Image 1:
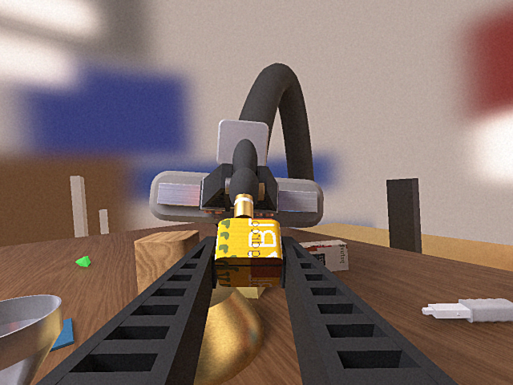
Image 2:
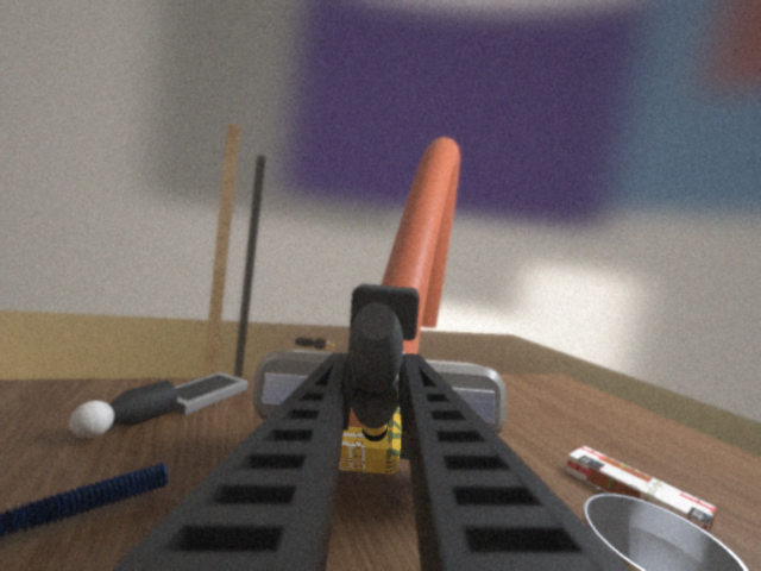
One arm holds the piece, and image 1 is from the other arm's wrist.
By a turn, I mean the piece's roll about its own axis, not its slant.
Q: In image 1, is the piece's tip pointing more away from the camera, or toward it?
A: toward
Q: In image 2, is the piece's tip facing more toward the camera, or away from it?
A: away
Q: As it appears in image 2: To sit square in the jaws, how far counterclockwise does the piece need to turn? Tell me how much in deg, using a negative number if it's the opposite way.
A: 3.4
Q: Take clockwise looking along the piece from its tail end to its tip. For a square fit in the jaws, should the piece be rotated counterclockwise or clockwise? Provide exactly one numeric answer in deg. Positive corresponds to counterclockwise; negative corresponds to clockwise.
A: 3.4
